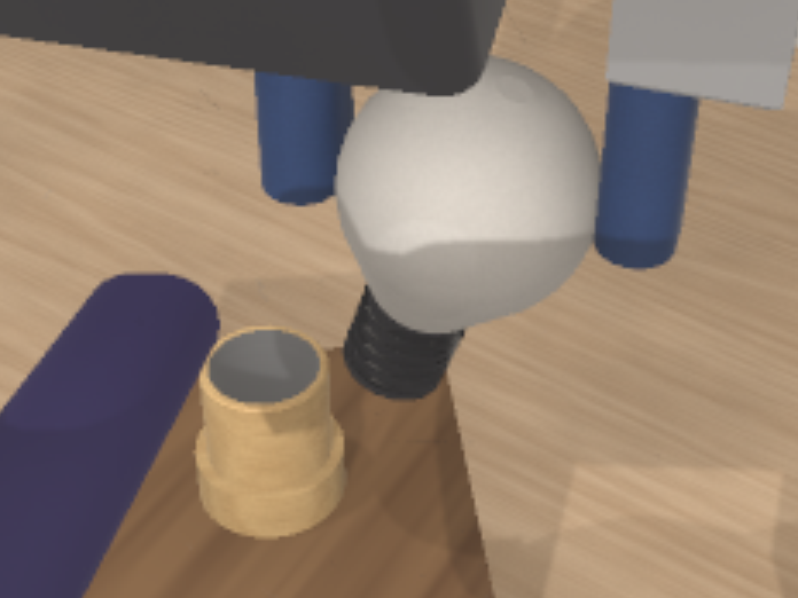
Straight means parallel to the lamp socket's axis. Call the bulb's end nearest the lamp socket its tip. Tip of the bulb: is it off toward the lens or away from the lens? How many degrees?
Away from the lens, 8°
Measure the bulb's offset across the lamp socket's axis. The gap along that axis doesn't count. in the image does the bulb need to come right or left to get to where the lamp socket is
left
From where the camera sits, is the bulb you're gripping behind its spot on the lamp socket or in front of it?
In front
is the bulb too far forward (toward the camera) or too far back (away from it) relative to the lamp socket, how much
too far forward, 5 mm
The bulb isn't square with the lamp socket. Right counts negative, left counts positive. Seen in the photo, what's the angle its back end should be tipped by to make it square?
16°
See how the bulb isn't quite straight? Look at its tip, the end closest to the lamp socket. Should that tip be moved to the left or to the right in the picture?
Right
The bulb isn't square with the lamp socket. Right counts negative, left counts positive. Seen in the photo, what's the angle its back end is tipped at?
-16°
